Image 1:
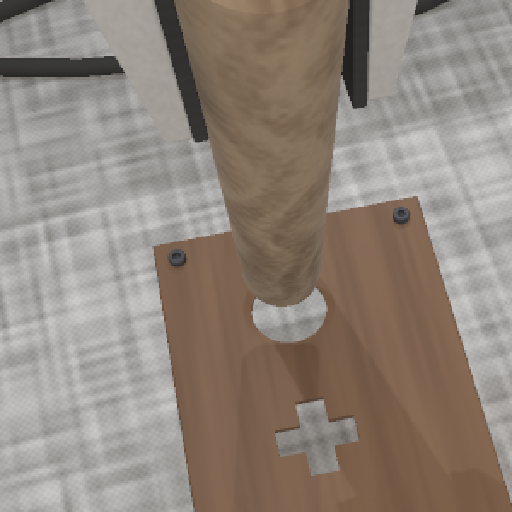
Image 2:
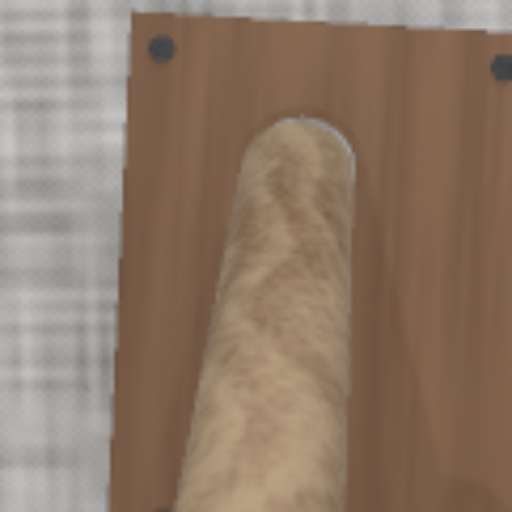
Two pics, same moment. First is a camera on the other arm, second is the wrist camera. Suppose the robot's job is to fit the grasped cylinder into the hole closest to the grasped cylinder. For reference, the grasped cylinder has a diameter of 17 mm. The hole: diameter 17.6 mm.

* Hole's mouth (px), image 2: [301, 172]
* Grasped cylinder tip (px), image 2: [297, 171]
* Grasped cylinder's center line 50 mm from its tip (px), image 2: [271, 409]
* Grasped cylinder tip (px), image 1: [281, 268]
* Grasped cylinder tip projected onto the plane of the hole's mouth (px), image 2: [301, 156]
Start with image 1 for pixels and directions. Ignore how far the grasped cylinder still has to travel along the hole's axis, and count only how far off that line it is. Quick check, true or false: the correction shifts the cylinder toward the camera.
True
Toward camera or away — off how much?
2.7 mm away from the camera.
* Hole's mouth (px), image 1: [288, 307]
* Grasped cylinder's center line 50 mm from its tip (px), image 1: [273, 156]
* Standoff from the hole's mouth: 11.2 mm
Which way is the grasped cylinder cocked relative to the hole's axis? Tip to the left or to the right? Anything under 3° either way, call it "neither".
neither
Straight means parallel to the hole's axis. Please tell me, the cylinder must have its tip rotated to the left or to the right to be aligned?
To the right.
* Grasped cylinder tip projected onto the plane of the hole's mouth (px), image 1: [286, 297]
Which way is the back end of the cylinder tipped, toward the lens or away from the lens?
Toward the lens
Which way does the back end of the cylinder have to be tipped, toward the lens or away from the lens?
Away from the lens
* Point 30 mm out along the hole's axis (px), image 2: [288, 223]
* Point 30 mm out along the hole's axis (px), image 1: [274, 218]
